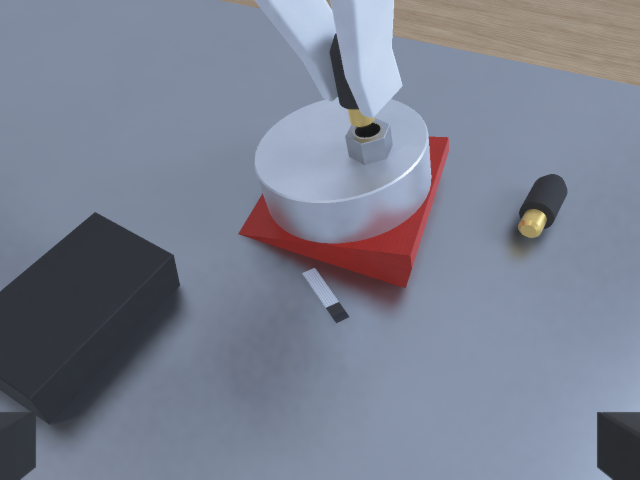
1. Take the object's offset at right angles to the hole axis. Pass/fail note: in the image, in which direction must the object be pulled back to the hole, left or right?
Right
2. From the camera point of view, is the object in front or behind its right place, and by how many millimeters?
Behind, 4 mm
